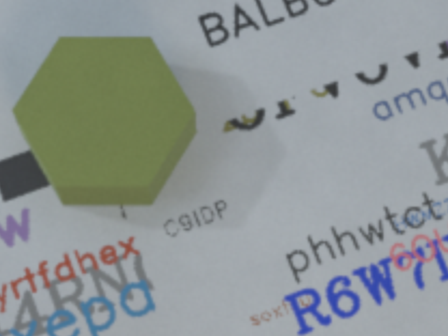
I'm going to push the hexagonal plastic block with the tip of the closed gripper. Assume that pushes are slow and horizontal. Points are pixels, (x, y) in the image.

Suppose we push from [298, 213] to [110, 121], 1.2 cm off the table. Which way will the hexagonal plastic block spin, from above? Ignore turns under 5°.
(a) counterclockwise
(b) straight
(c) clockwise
b
